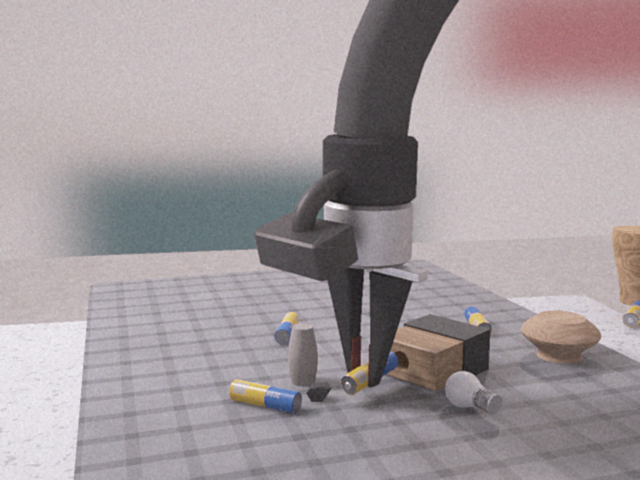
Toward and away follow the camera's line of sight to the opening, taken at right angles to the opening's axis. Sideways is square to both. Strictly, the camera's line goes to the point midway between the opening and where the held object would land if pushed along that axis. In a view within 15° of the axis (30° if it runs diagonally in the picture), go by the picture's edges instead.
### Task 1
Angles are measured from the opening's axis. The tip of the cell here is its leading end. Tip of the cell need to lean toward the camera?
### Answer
Yes

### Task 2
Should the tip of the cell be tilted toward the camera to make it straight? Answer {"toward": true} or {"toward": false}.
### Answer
{"toward": true}

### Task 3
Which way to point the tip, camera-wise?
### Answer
Toward the camera.

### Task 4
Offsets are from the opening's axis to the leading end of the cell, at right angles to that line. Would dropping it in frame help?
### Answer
Yes

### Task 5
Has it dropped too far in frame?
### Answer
No

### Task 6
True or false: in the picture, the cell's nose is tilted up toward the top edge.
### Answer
True

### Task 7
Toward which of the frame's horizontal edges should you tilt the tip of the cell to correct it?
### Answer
Toward the bottom edge

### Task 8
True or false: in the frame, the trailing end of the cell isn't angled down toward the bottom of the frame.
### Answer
False
